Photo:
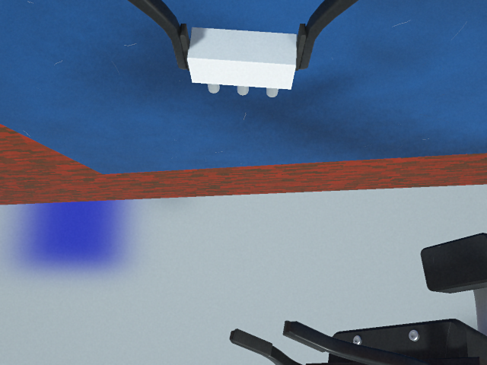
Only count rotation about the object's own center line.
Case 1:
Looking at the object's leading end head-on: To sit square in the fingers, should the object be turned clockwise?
yes
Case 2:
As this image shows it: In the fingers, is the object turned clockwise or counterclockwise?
clockwise
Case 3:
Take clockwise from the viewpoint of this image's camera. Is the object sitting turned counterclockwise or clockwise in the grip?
clockwise
